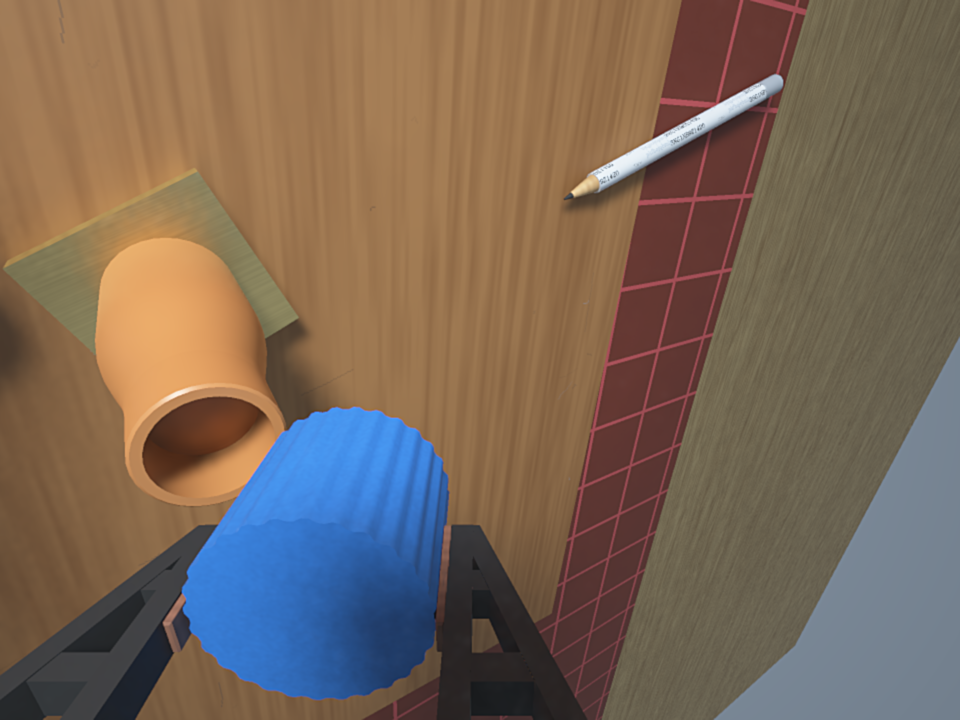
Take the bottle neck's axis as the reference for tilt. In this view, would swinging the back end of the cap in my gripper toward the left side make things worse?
Yes

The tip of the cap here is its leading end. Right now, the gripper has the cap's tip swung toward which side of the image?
Right

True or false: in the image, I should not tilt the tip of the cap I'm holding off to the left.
False

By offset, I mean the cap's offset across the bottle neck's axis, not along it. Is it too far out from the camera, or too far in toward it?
Too far out from the camera, 7.2 mm.

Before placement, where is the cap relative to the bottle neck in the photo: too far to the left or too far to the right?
It's too far to the right.

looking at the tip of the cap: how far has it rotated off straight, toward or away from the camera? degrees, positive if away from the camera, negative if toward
+11°

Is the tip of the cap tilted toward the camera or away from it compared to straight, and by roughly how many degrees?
Away from the camera, 11°
